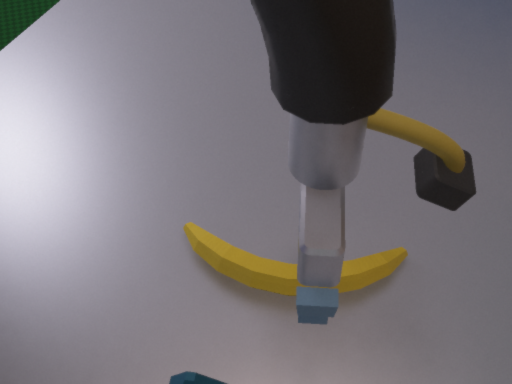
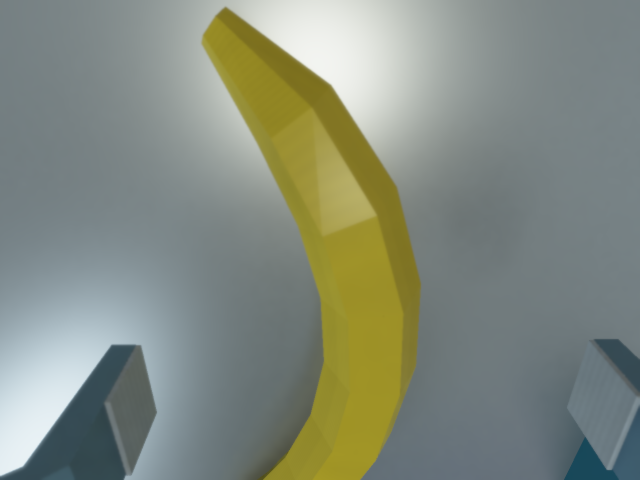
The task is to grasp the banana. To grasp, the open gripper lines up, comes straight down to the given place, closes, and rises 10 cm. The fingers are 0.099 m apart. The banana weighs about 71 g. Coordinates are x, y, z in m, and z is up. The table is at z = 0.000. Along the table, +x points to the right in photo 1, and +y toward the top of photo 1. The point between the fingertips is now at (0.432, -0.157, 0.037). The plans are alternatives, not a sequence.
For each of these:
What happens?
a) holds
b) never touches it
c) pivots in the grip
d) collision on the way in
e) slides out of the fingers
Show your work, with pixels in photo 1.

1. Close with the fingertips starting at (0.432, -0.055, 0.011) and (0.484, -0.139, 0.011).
Open fingertips: (306, 176) and (376, 257)
Their height above the table: 0.011 m
Way in: a finger hits the banana at (371, 262).
Answer: d

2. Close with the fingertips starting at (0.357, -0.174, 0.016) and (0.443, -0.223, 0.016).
Open fingertips: (214, 291) and (332, 350)
Their height above the table: 0.016 m
Way in: clear.
Between the pads: nothing. They close 0.011 m to the side of it.
Answer: b

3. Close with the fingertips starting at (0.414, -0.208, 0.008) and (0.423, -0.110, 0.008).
Open fingertips: (291, 337) and (298, 229)
Their height above the table: 0.008 m
Way in: clear.
The fingers overlap it by 0.016 m from their tips.
Width at the pads: 0.028 m
Once gripped, the pads press on it head-on.
Weight: about 71 g
Center of mass: (289, 268), 0.011 m horizontally from the middle of where it's gripped
The pads can hold that.
Answer: a

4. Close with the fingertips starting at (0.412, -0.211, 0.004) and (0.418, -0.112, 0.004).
Open fingertips: (287, 342) and (292, 234)
Their height above the table: 0.004 m
Way in: clear.
The fingers overlap it by 0.020 m from their tips.
Width at the pads: 0.029 m
Once gripped, the pads press on it about 5° from head-on.
Weight: about 71 g
Center of mass: (289, 268), 0.011 m horizontally from the middle of where it's gripped
The pads can hold that.
Answer: a

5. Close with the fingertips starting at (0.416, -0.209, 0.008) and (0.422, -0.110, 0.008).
Open fingertips: (292, 338) and (297, 230)
Their height above the table: 0.008 m
Way in: clear.
The fingers overlap it by 0.016 m from their tips.
Width at the pads: 0.028 m
Once gripped, the pads press on it about 5° from head-on.
Weight: about 71 g
Center of mass: (289, 268), 0.011 m horizontally from the middle of where it's gripped
The pads can hold that.
Answer: a
